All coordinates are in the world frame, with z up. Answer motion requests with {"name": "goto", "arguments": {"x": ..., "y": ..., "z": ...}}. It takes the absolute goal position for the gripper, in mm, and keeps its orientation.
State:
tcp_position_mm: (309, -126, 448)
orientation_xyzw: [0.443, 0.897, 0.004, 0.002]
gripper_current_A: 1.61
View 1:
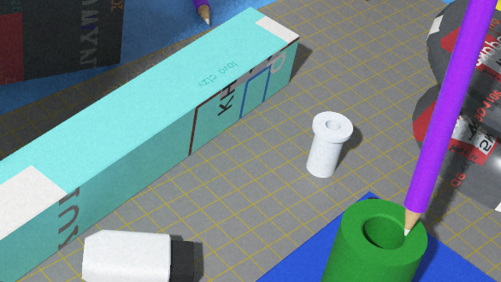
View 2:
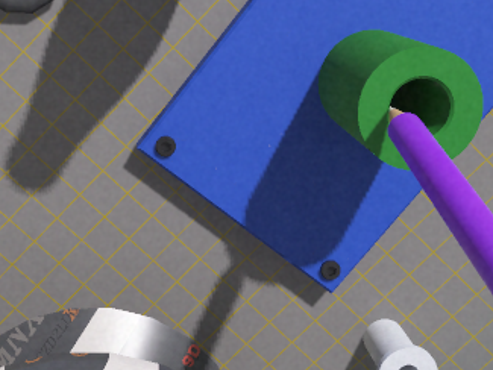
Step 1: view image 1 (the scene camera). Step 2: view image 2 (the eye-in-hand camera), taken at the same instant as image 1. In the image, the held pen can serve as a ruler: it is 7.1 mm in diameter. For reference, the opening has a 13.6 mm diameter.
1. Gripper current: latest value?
1.61 A
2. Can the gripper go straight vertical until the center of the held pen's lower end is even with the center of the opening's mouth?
{"name": "goto", "arguments": {"x": 309, "y": -126, "z": 448}}
